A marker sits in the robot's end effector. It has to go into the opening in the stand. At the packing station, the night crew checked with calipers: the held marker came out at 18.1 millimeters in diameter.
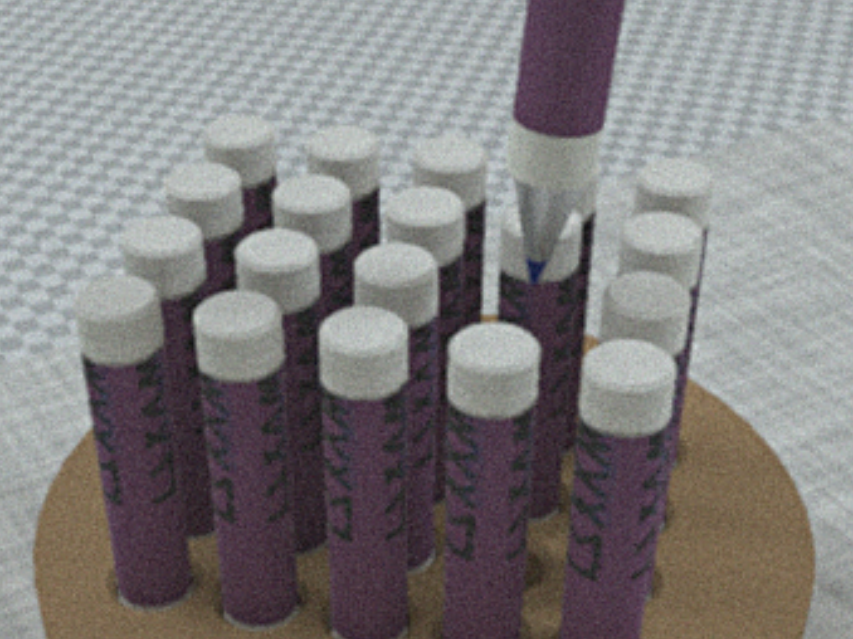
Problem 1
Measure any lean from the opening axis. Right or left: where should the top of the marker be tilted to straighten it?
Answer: left
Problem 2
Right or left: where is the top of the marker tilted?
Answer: right
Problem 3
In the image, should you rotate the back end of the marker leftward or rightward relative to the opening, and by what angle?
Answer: Leftward, 5°
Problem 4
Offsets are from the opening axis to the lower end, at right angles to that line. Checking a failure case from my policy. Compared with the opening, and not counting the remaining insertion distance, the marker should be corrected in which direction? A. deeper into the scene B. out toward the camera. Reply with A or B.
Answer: A
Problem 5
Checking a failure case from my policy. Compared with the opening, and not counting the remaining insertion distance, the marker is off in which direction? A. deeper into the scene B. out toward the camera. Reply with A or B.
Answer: B
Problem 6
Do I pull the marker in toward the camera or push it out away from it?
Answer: Push it out away from the camera, 2.5 mm.
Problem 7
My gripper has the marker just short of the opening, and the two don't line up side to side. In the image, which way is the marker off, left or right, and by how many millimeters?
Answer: Right, 3.0 mm
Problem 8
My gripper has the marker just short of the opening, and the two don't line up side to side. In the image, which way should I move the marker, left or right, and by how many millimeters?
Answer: Left, 3.0 mm
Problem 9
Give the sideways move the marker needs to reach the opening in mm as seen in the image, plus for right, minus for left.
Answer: -3.0 mm
